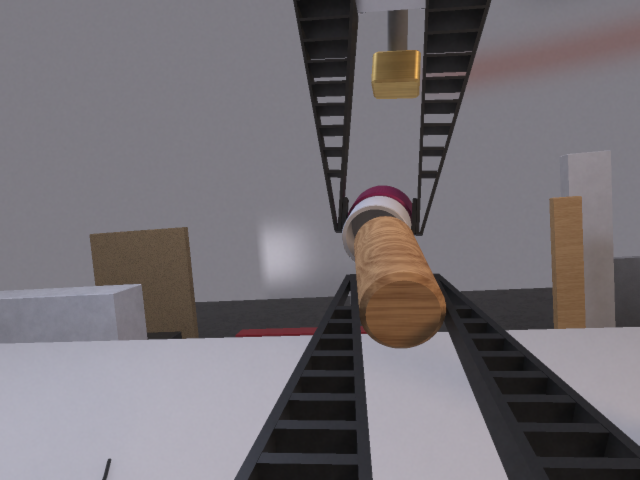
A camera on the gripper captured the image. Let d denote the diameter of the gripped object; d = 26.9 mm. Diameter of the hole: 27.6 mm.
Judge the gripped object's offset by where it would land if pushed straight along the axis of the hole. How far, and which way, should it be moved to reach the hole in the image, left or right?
4 mm left
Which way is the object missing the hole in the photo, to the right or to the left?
It's missing it to the right.
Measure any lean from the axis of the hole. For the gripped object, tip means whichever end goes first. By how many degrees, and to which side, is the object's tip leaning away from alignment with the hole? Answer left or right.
9.9 degrees, left
